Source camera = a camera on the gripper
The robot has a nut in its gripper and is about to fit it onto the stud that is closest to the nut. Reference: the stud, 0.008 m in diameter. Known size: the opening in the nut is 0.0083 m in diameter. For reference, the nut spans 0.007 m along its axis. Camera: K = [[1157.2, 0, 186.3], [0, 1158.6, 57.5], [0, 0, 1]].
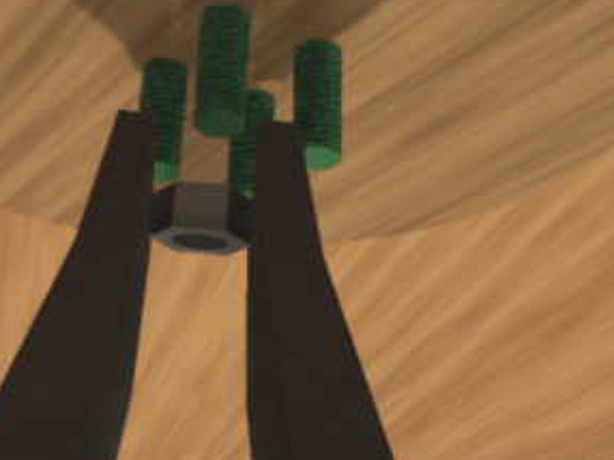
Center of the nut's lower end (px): (204, 196)
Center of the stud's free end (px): (218, 126)
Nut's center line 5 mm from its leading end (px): (200, 229)
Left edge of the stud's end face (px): (193, 125)
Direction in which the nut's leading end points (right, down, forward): [0.10, -0.91, 0.41]
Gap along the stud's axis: 11 mm
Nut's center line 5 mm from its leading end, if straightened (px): (201, 228)
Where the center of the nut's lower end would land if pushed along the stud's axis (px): (208, 127)
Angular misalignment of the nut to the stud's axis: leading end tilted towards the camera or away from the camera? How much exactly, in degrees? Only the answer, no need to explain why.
Towards, 7 deg
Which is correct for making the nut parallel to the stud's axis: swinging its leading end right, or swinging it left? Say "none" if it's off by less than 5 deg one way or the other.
none
